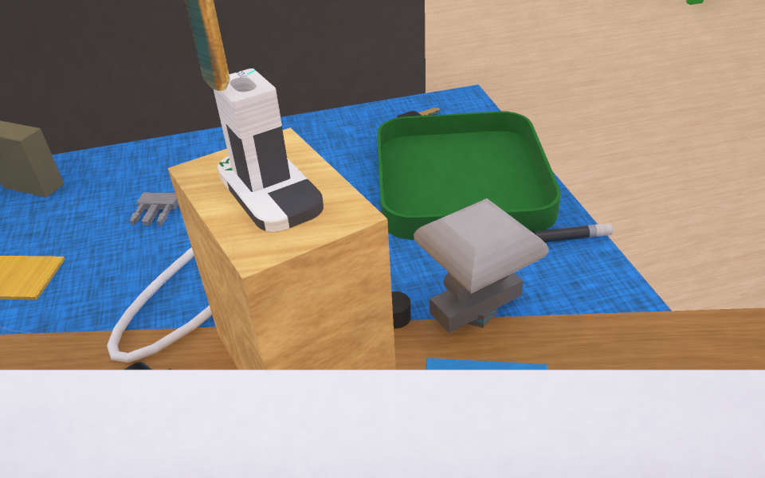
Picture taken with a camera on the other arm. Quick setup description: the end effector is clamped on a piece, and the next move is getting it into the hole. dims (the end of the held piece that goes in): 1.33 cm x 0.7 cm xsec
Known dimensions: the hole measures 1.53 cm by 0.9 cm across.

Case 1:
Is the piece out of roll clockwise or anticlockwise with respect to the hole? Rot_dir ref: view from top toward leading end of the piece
anticlockwise

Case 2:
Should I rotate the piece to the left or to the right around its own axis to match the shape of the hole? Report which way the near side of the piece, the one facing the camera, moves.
left

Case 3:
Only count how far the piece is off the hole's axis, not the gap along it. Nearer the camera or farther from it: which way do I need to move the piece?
Farther from it.

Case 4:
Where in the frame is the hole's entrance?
[242, 84]

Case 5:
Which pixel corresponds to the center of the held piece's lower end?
[218, 87]

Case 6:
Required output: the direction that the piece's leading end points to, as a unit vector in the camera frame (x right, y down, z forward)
[0.05, 0.78, 0.63]

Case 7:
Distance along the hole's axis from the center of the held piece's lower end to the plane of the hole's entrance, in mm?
1.5 mm

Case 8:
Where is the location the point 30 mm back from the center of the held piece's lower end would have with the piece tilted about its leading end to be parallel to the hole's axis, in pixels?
[202, 16]

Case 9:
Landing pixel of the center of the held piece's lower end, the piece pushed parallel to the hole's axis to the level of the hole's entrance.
[219, 90]
